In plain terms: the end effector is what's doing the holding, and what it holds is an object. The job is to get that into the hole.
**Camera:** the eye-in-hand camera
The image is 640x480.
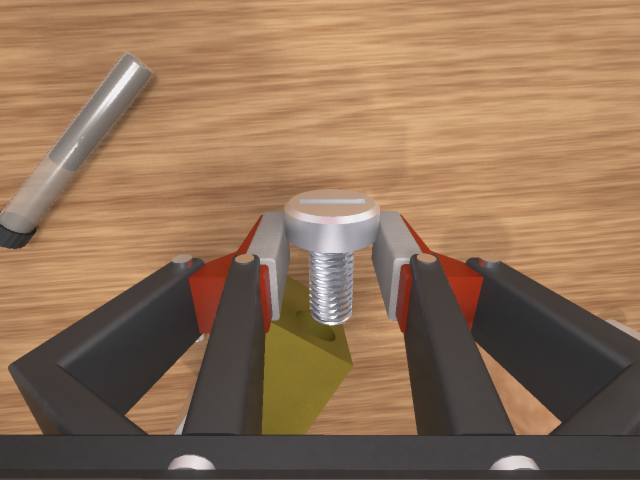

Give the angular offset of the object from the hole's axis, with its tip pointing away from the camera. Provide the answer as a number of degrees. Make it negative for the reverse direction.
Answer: 24
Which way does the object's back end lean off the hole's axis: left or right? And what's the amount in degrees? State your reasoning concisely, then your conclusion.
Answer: Tip at (330, 312)
30 mm back along its center line: (331, 239)
If it were straight, that would be at (375, 245)
The difference has a component of 38.6 px left
At about 2.9 px/mm, that's 38.6 / 2.9 = 13.3 mm
Its back end leans asin(13.3 / 30) = 26° that way, so its tip points right
=> Left, 26°
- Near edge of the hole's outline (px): (310, 333)
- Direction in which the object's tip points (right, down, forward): [0.01, 0.91, 0.42]
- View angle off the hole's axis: 68°
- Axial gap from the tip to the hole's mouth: 7.6 mm
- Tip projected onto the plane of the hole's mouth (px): (320, 328)
